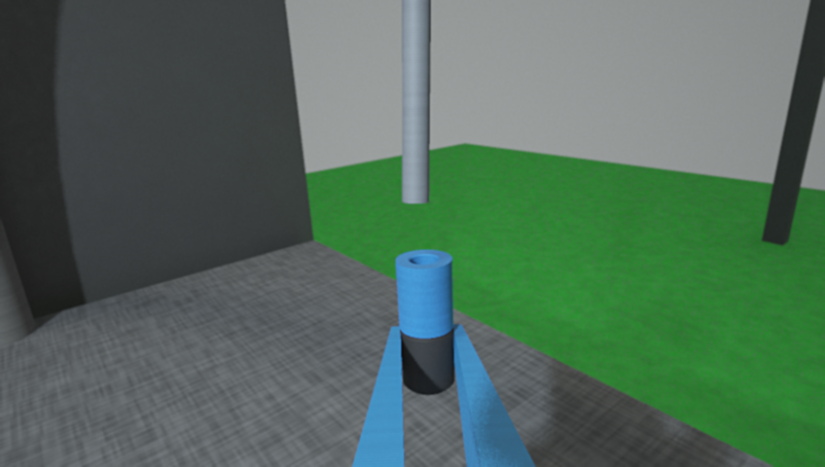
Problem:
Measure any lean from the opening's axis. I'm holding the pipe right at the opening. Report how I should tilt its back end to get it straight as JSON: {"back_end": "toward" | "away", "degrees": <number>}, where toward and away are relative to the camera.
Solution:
{"back_end": "toward", "degrees": 4}
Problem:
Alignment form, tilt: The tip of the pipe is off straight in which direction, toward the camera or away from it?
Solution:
The tip is off straight by 4° toward the camera.
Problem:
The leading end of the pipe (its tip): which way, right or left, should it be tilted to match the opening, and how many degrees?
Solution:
Right, 3°
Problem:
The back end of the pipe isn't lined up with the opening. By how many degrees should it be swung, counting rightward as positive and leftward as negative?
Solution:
-3°
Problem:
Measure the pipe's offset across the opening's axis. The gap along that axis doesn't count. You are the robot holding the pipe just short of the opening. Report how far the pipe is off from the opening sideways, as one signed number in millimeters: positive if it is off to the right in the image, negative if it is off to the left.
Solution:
-1.3 mm
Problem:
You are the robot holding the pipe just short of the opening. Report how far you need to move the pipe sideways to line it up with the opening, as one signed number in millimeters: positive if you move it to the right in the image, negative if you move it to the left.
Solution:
+1.3 mm
